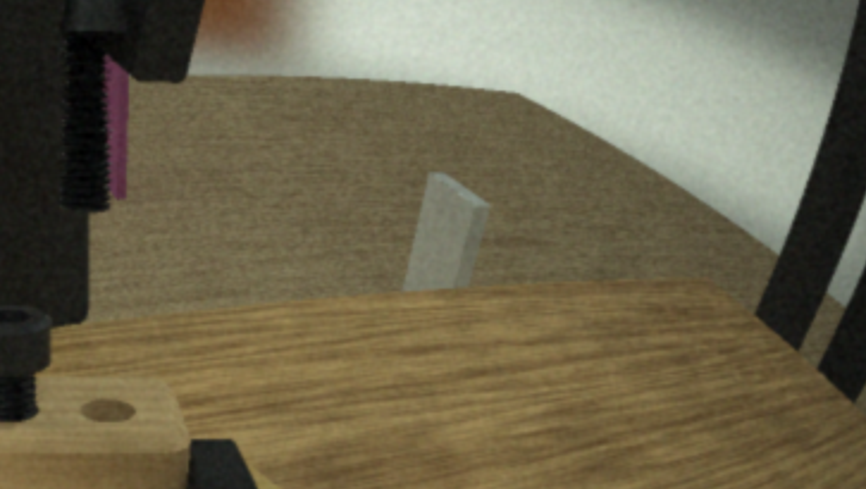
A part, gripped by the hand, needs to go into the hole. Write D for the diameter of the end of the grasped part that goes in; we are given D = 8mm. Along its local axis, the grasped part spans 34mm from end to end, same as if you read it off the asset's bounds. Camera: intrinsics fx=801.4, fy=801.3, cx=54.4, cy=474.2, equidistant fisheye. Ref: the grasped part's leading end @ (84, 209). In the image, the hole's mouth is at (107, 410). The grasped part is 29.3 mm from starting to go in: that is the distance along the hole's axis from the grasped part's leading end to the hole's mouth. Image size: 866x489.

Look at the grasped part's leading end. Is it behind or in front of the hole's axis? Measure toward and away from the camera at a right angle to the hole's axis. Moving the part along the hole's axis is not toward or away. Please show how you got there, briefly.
Tip at (84, 209), hole at (107, 410)
Gap along the axis ≈ 29.3 mm
Pushed straight in, it lands at (82, 387)
Its miss has a component of 22.3 px away from the viewer
Scale that way ≈ 2.54 px/mm
Offset = 22.3 / 2.54 = 8.8 mm
Answer: Behind

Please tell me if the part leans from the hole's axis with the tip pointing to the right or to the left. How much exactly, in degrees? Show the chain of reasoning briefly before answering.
Tip at (84, 209)
30 mm back along its center line: (86, 10)
If it were straight, that would be at (86, 10)
The difference has a component of 0.0 px to the right
At about 7.04 px/mm, that's 0.0 / 7.04 = 0.0 mm
Its tail end leans asin(0.0 / 30) = 0° that way
Answer: 0°

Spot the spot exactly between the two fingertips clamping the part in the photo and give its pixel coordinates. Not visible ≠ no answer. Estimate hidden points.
(102, 34)

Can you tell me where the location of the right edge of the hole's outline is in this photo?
(135, 411)

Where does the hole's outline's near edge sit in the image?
(107, 422)

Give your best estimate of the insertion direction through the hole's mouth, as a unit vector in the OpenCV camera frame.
[0.00, 0.87, 0.49]

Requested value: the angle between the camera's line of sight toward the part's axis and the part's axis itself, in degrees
80°
